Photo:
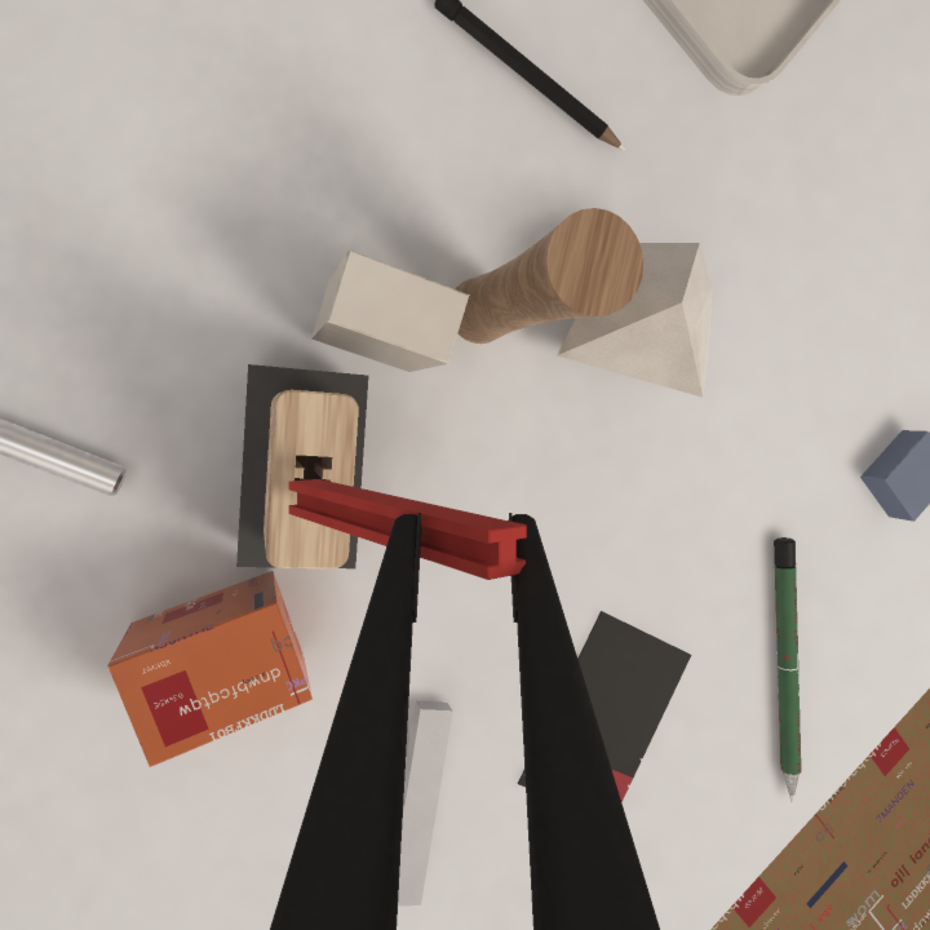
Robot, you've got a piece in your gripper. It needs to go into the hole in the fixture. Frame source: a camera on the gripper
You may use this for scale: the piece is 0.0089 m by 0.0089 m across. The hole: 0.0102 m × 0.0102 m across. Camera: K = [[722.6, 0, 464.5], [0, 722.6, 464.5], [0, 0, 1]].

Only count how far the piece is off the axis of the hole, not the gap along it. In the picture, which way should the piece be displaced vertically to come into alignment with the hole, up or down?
Up
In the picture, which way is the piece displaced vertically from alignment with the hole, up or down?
Down
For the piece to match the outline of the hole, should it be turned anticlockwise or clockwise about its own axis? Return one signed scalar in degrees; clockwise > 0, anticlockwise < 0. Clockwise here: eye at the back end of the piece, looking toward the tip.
4
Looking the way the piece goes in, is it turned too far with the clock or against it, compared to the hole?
Against it
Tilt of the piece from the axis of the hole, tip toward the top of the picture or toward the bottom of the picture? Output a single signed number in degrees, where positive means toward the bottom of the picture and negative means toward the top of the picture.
-1
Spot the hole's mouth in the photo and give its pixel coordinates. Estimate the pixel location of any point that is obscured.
[313, 473]
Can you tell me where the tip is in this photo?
[303, 496]
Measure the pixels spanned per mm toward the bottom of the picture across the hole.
3.5
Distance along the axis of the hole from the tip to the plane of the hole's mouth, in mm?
Unclear from nearly end-on: probably 0 to 18 mm. A look from the side would settle it.
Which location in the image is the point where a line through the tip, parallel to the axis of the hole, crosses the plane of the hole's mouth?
[301, 492]
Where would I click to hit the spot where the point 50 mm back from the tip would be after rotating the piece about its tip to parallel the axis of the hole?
[320, 525]
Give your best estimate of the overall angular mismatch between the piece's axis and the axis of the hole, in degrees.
21 deg
